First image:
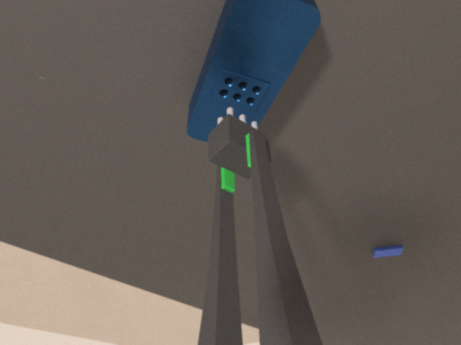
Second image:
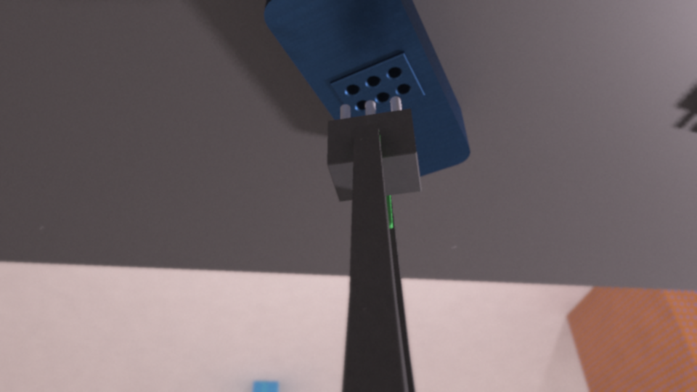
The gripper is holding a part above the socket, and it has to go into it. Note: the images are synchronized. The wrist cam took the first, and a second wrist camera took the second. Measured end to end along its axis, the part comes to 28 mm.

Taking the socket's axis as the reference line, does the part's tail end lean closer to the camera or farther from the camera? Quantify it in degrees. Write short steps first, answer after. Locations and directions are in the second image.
Leading end at (372, 113)
10 mm back along its center line: (373, 135)
If it were straight, that would be at (373, 135)
The difference has a component of 0.1 px closer to the camera
At about 2.32 px/mm, that's 0.1 / 2.32 = 0.0 mm
Its tail end leans asin(0.0 / 10) = 0° that way
So: 0°
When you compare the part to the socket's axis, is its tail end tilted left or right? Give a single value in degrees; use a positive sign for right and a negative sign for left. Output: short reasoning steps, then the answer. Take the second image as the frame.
Leading end at (372, 113)
10 mm back along its center line: (373, 135)
If it were straight, that would be at (373, 135)
The difference has a component of 0.0 px left
At about 3.23 px/mm, that's 0.0 / 3.23 = 0.0 mm
Its tail end leans asin(0.0 / 10) = 0° that way
So: 0
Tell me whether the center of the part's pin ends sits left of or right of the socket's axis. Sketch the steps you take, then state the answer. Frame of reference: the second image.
Leading end at (372, 113), socket at (378, 90)
Gap along the axis ≈ 17.9 mm
Pushed straight in, it lands at (370, 78)
Its miss has a component of 7.2 px left
Scale that way ≈ 2.88 px/mm
Offset = 7.2 / 2.88 = 2.5 mm
So: left
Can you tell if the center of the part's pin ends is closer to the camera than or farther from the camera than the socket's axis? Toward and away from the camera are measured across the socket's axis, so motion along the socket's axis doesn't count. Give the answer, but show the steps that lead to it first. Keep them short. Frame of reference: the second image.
The second image: leading end at (372, 113), socket at (378, 90)
The first image: leading end at (237, 121), socket at (240, 91)
Let g be the gap along the axis, d the offset away from the second image's camera, and s the offset to the right in the second image
s ≈ -2.5 mm
In the second image it looks 7.2 mm out along the axis: 0.64 g + 0.77 d + 0.01 s = 7.2
In the first image it looks 15.1 mm out along the axis: 0.6 g - 0.54 d - 0.59 s = 15.1
Solving: g = 17.8 mm, d = -5.4 mm
So: closer
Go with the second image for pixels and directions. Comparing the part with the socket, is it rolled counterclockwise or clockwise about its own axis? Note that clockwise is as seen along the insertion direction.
clockwise
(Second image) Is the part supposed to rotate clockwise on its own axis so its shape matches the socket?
no
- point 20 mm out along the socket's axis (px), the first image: (241, 115)
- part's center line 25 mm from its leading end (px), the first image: (239, 157)
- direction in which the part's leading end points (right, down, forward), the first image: [-0.01, -0.78, 0.62]
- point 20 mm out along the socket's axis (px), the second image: (381, 129)
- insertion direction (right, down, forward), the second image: [-0.01, -0.78, 0.63]
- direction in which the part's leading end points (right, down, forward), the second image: [-0.01, -0.77, 0.64]
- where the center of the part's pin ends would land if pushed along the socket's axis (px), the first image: (236, 100)
